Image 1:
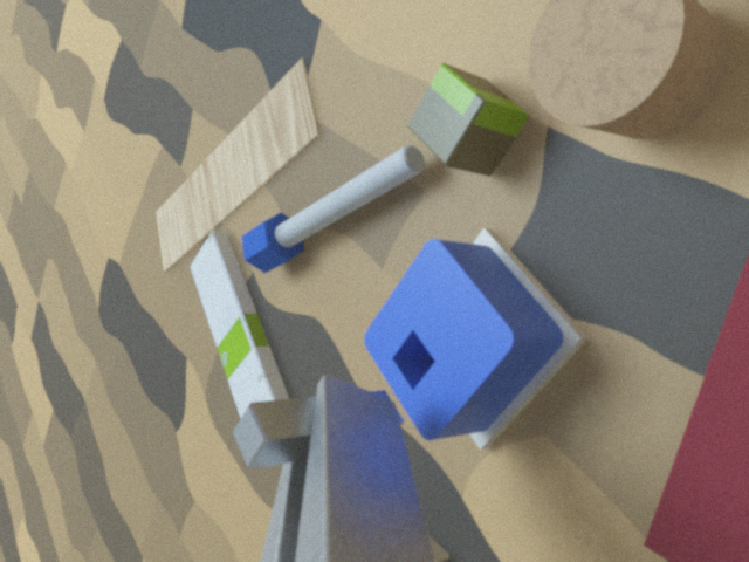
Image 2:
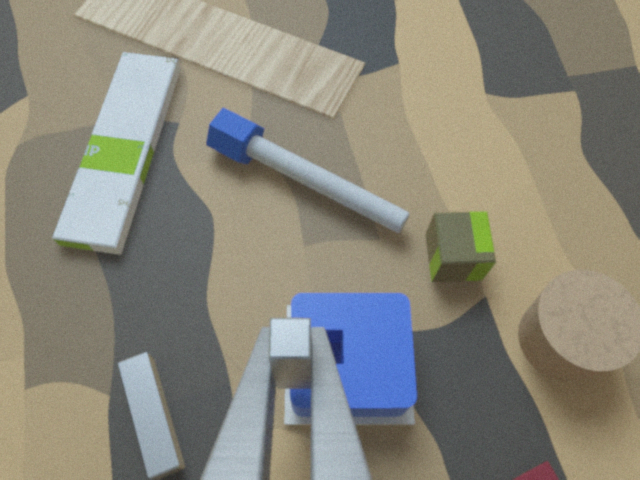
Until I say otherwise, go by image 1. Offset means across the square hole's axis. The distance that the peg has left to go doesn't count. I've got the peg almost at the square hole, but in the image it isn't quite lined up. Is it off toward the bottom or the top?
bottom
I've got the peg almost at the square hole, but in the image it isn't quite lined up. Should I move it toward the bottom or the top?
top
